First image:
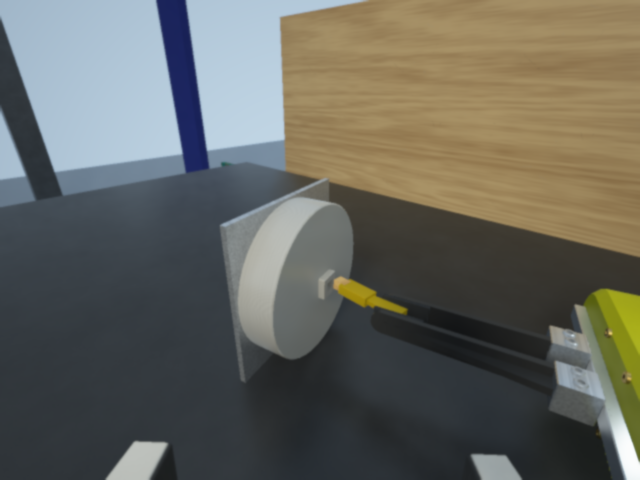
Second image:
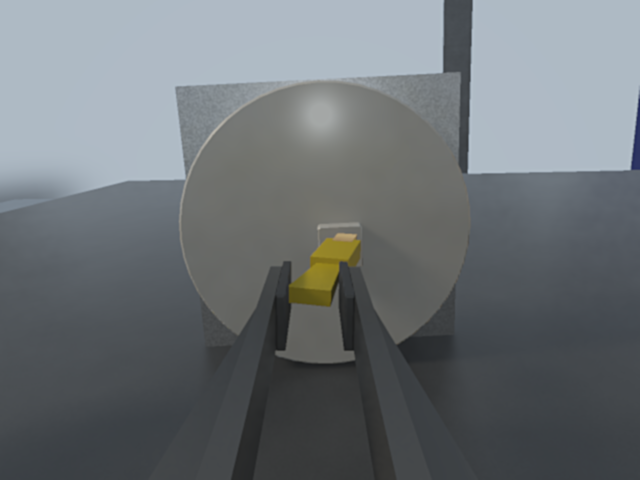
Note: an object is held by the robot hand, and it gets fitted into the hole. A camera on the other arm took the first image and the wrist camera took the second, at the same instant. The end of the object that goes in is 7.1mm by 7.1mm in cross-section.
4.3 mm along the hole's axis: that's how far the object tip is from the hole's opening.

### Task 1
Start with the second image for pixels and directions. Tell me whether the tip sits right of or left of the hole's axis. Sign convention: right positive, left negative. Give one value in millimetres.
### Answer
2.8
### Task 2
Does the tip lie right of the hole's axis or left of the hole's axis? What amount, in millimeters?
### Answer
2.8 mm right
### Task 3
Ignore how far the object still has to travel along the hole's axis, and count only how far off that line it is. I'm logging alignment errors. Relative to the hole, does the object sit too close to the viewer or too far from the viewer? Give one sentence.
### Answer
It sits too close to the viewer.
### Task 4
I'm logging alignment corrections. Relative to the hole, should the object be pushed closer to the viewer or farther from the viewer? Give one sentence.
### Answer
It should be pushed farther from the viewer.
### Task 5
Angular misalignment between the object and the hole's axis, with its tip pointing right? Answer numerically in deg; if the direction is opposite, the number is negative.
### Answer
14.5
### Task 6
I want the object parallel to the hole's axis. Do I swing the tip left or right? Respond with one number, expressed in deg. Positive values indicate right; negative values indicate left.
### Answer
-14.5
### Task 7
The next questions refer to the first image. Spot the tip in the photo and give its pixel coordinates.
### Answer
(336, 282)
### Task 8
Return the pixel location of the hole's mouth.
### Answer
(329, 285)
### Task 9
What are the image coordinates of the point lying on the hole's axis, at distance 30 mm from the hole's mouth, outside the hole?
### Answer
(368, 297)
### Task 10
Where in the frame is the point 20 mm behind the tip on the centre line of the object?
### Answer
(358, 293)
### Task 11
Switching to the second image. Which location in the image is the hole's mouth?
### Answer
(340, 247)
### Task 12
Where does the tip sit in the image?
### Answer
(347, 243)
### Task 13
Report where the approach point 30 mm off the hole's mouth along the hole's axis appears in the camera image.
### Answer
(345, 272)
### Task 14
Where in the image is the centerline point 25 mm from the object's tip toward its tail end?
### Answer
(332, 263)
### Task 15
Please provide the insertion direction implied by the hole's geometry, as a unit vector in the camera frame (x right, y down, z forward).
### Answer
[-0.01, -0.25, 0.97]
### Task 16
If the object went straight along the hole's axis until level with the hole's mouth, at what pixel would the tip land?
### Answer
(346, 239)
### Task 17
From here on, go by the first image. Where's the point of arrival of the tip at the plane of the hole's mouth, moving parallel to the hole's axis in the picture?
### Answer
(331, 280)
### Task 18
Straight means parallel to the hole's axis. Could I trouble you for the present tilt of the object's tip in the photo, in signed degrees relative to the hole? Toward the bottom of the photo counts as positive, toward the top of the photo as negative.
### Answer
-8.7°
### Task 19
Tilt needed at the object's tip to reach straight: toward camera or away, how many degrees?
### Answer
Toward, 11.8°
